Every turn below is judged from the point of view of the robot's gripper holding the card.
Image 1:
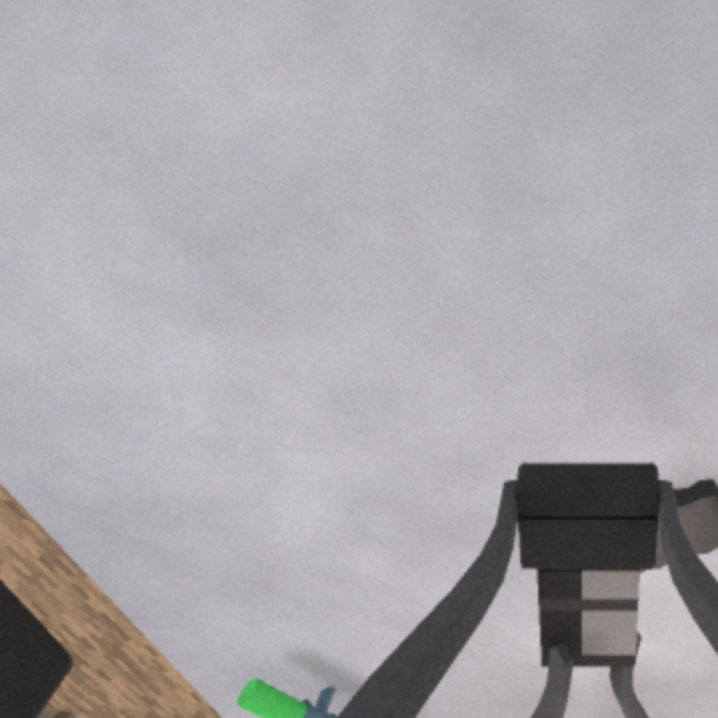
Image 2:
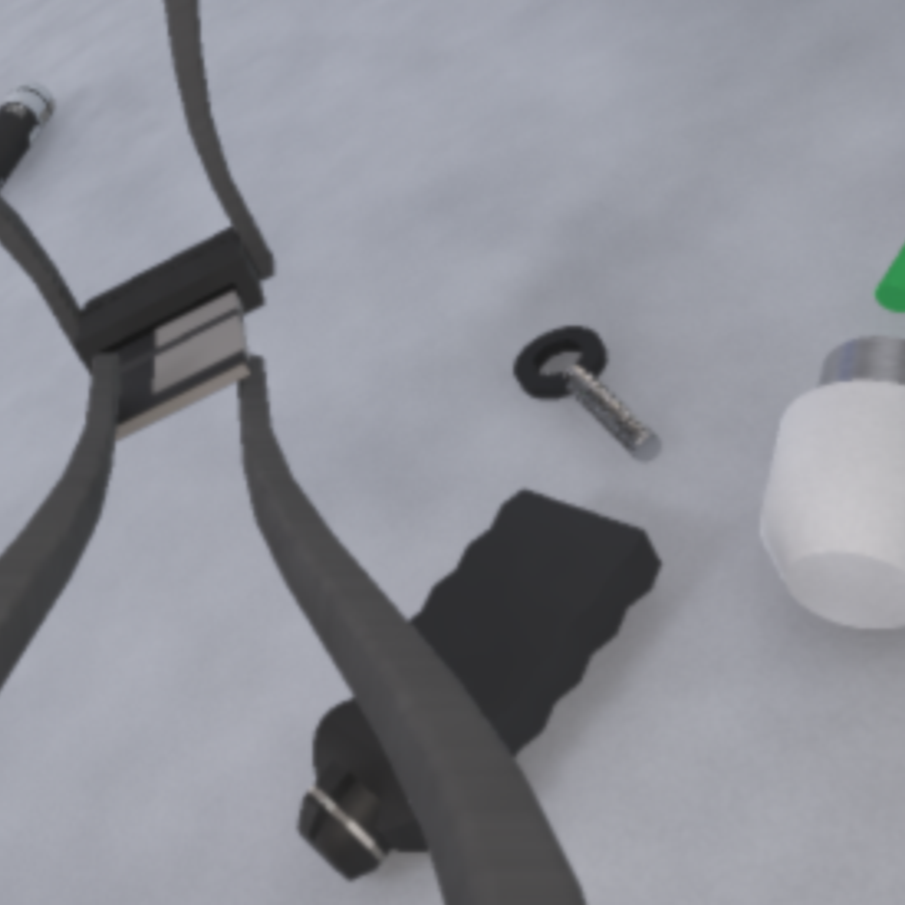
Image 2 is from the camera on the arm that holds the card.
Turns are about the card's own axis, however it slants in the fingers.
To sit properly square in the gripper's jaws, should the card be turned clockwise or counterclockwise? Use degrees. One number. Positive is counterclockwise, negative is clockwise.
-29

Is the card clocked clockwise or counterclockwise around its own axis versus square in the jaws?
counterclockwise
